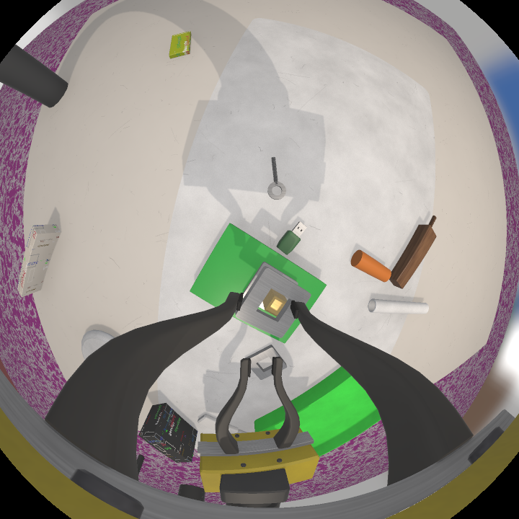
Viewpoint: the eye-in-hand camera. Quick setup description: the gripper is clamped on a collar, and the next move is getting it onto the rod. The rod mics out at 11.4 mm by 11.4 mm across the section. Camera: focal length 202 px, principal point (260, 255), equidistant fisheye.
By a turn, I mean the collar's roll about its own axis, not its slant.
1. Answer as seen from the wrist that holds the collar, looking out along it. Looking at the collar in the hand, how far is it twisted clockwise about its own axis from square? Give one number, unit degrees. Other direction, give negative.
24
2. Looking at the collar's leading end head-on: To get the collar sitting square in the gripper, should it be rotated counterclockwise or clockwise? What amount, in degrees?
24° clockwise
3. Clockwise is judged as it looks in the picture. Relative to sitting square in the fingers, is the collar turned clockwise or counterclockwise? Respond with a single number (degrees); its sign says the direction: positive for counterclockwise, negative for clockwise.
-24
